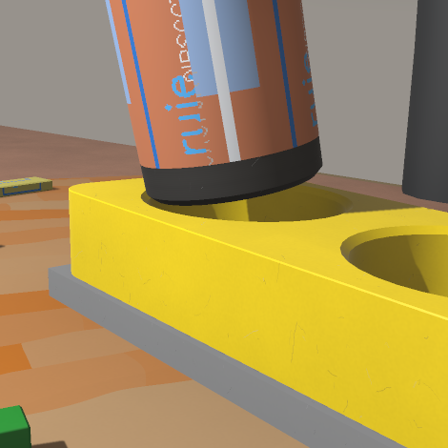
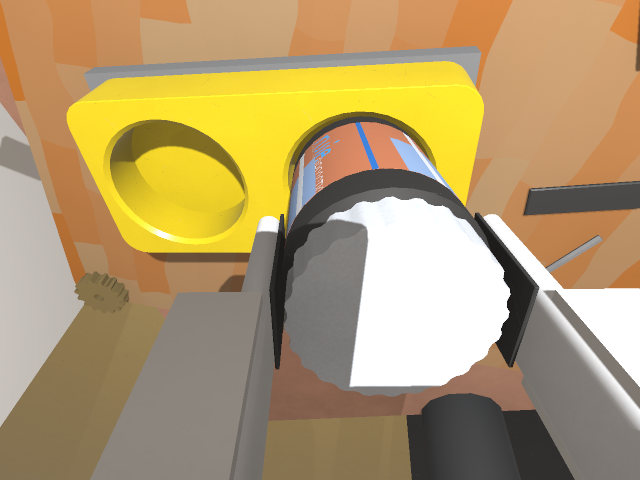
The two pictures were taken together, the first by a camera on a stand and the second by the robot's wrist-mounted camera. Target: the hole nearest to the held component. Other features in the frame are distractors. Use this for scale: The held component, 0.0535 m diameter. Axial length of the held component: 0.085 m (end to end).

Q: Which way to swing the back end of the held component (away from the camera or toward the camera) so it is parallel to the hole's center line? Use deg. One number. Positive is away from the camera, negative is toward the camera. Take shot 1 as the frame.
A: 2
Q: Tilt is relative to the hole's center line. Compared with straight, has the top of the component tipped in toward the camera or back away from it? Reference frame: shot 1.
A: It has tipped 2 degrees in toward the camera.
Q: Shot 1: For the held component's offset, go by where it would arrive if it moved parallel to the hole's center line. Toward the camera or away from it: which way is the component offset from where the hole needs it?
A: Toward
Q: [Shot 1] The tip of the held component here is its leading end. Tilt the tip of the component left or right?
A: Left
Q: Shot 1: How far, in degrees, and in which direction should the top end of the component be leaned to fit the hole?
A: 11° to the right
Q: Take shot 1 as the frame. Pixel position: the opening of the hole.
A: (247, 197)
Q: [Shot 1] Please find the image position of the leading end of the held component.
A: (235, 182)
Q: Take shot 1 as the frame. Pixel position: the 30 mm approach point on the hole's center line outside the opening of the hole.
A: (251, 98)
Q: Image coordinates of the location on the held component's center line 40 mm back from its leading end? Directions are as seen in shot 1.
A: (212, 45)
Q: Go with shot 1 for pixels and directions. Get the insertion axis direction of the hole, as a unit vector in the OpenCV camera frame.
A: [-0.05, 0.96, 0.27]
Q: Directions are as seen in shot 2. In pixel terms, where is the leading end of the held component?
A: (358, 182)
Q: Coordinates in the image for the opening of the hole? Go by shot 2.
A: (358, 186)
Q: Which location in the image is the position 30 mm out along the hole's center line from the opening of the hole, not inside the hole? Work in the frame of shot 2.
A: (357, 229)
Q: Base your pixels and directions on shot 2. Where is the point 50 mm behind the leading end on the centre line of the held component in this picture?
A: (374, 243)
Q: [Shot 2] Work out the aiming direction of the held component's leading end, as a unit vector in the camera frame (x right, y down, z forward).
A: [-0.01, -0.51, 0.86]
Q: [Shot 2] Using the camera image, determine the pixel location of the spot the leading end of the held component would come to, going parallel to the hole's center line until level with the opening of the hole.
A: (358, 175)
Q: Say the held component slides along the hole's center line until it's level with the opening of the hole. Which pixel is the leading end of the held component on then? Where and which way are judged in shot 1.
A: (235, 199)
